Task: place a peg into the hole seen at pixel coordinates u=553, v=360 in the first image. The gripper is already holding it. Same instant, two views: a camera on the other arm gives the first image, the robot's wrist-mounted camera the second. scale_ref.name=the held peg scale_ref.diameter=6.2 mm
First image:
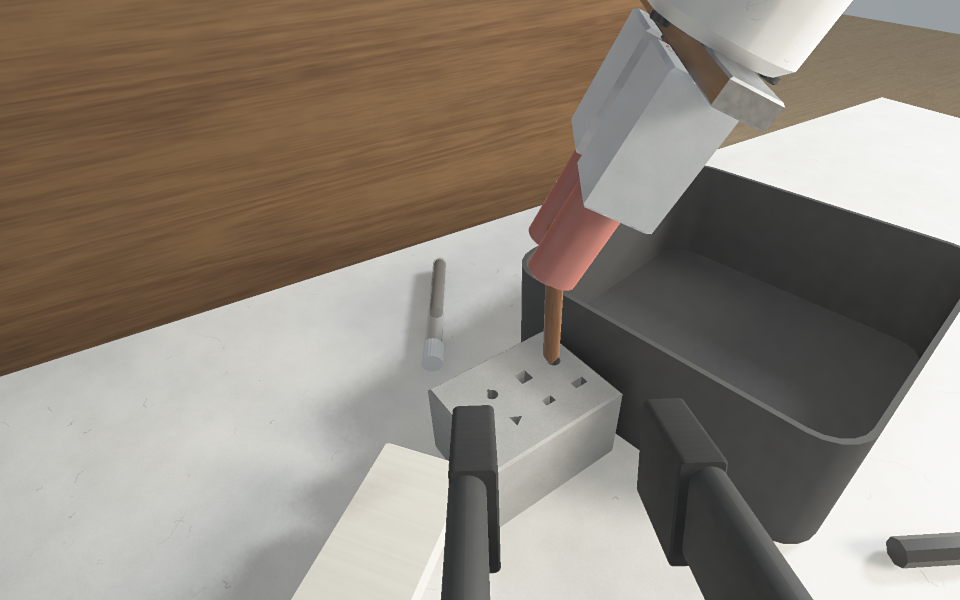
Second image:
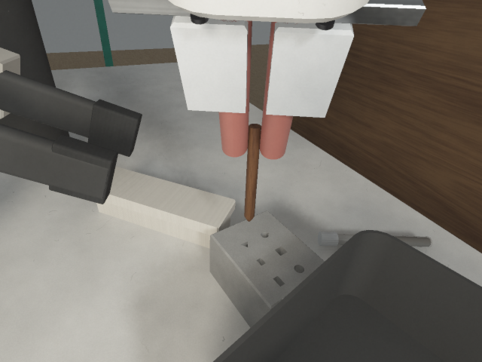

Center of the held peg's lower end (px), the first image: (550, 361)
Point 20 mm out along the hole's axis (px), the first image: (555, 328)
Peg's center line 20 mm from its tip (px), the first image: (552, 322)
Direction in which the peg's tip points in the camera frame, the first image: [0.05, 0.77, 0.64]
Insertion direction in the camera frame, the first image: [0.04, 0.79, 0.62]
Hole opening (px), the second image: (299, 268)
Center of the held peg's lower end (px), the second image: (249, 220)
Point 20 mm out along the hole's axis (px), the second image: (304, 247)
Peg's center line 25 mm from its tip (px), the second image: (251, 186)
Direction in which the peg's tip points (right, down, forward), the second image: [-0.03, 0.84, 0.54]
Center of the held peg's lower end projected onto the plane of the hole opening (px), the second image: (244, 259)
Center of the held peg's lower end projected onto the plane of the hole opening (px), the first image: (547, 419)
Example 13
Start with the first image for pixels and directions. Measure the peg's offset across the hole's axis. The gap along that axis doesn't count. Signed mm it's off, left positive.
1.1 mm
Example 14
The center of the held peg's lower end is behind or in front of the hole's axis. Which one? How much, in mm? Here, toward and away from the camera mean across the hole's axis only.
35.9 mm in front
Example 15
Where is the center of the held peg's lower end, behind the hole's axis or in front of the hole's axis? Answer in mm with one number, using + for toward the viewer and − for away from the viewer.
35.9
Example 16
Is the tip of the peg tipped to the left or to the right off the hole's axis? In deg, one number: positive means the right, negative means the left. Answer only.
0
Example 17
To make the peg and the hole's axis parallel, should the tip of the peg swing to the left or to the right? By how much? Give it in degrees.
0°
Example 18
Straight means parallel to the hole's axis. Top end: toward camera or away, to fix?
away
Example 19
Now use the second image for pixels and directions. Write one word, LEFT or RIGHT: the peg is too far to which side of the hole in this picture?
LEFT
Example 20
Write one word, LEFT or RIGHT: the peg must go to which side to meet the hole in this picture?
RIGHT
